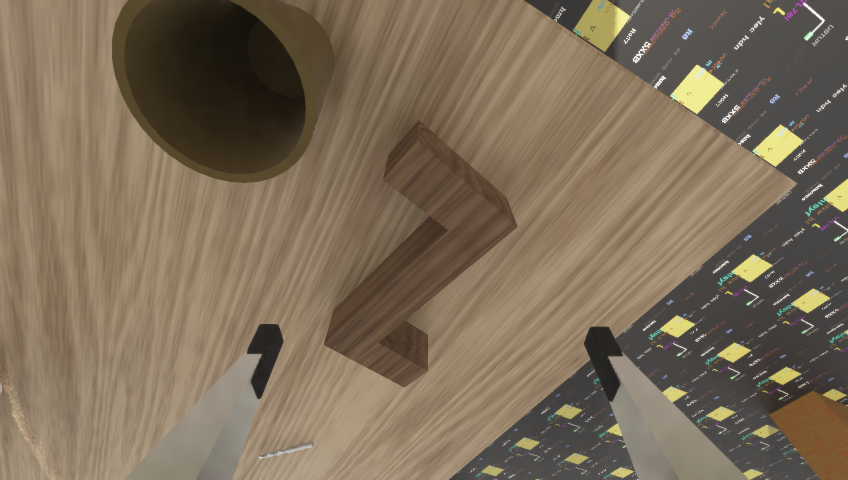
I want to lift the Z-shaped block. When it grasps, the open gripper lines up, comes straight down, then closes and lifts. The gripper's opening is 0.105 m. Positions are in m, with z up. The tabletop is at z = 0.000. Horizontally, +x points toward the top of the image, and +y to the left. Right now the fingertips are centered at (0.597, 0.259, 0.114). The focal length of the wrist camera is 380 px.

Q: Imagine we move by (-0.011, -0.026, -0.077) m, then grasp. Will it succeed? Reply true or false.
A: false
